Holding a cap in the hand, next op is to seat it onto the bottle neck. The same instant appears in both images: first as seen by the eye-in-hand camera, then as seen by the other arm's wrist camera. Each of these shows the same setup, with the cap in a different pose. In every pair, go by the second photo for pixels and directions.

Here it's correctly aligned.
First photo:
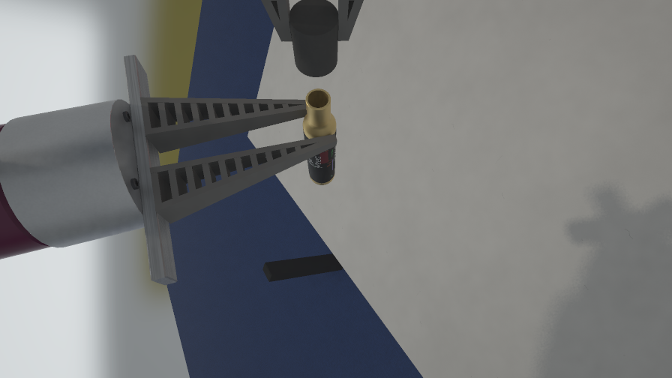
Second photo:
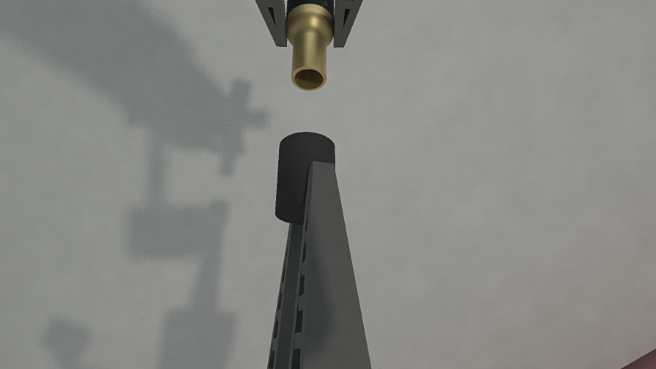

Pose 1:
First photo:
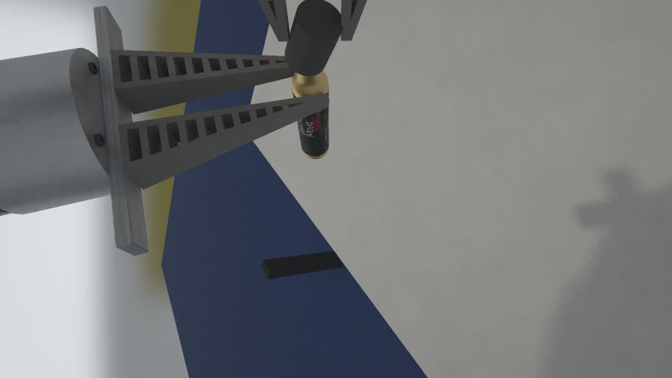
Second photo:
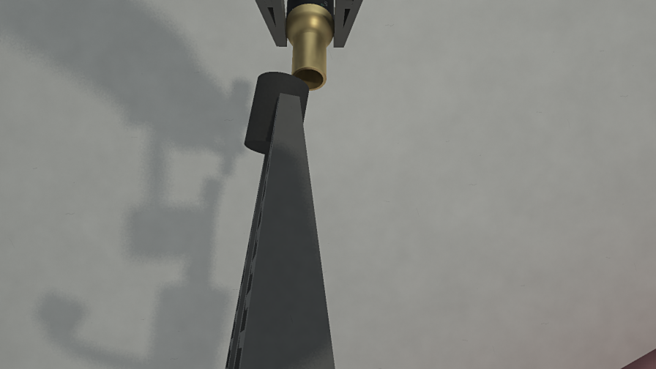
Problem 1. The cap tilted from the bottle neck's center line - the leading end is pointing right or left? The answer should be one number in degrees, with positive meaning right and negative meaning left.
+7.4

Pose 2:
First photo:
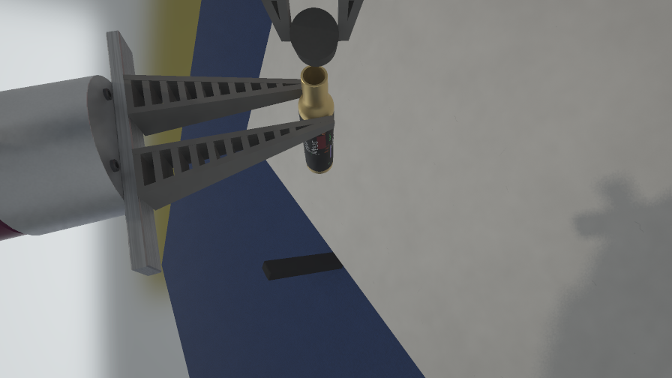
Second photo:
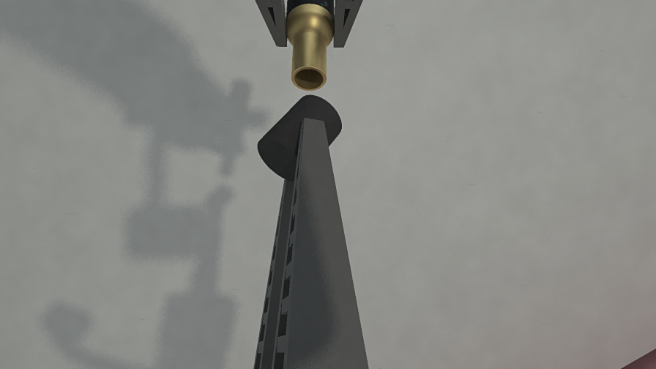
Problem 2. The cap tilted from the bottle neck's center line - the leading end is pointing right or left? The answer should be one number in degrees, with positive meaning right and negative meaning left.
+32.1

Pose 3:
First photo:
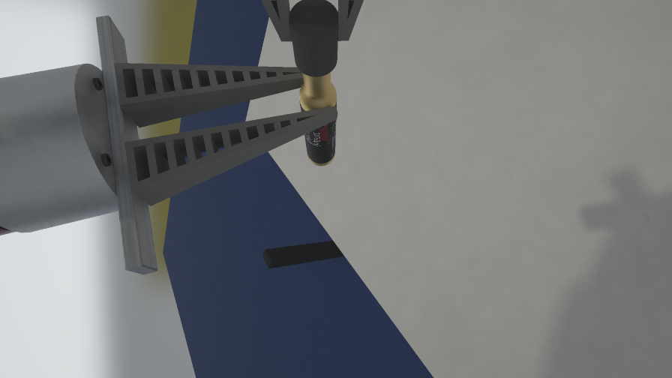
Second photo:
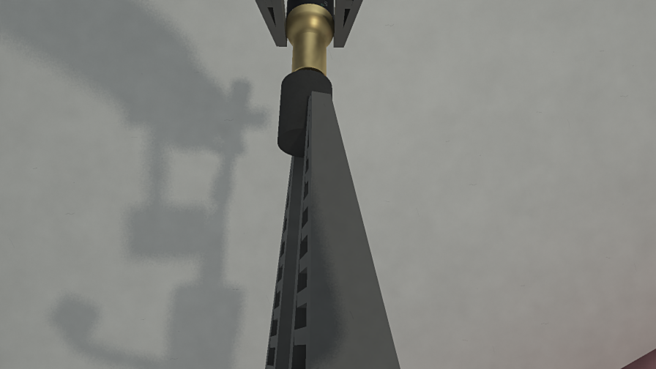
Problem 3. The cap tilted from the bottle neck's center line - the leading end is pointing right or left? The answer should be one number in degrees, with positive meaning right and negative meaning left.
+0.2

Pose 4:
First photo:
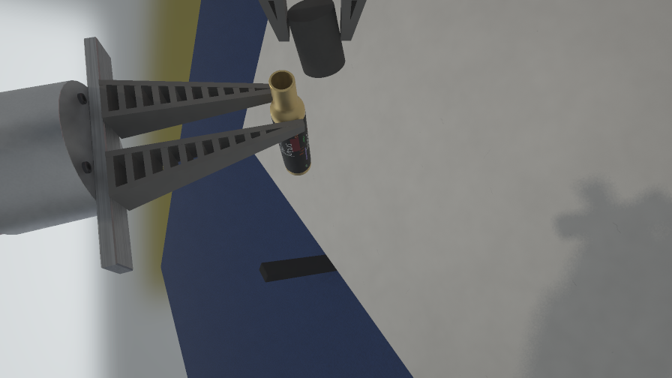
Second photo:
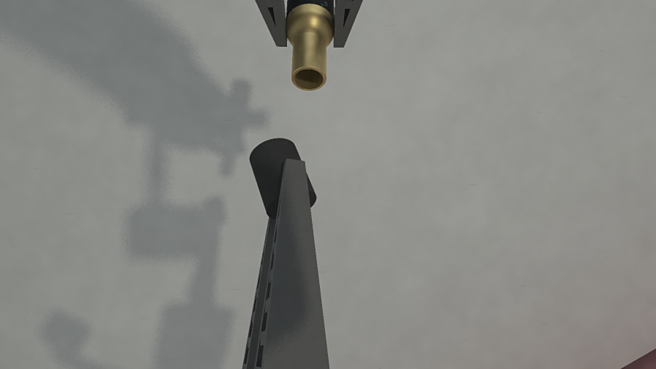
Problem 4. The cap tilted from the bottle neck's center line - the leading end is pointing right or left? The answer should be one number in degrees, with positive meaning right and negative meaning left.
-19.6

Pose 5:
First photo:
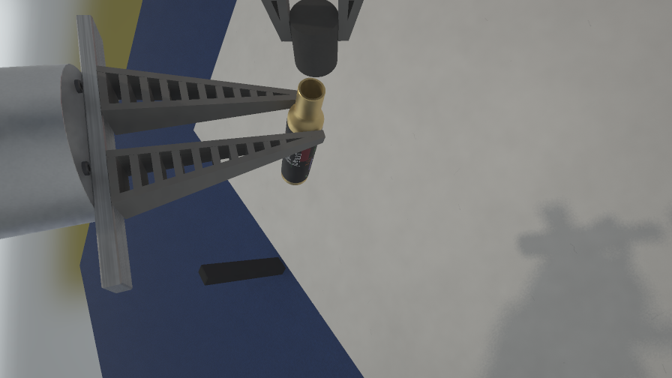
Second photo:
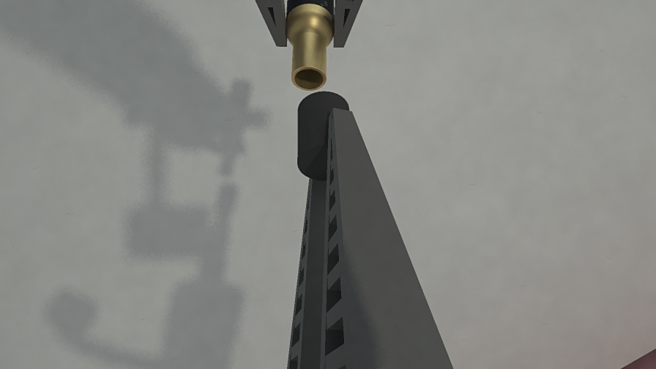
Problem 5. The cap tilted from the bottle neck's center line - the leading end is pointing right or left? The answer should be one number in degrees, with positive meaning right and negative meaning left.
-2.0
